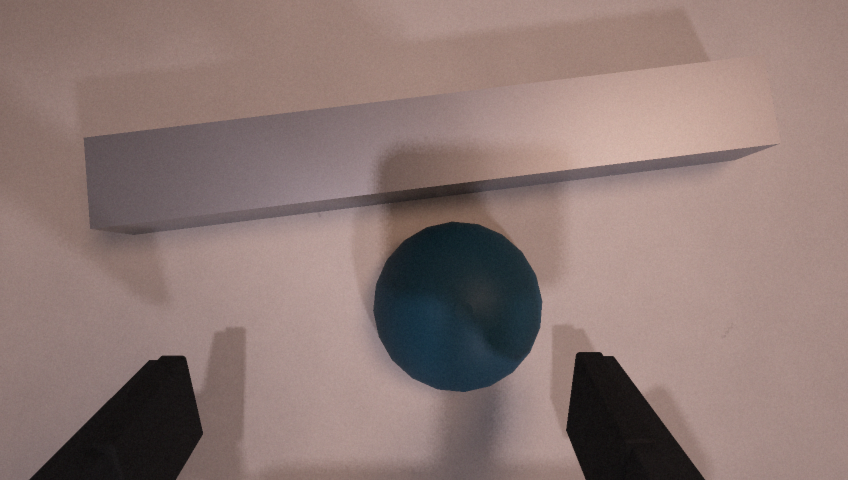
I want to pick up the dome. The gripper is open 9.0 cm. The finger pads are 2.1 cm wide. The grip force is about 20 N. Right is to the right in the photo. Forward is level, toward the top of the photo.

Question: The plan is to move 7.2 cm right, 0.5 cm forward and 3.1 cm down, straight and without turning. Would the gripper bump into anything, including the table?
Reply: Yes
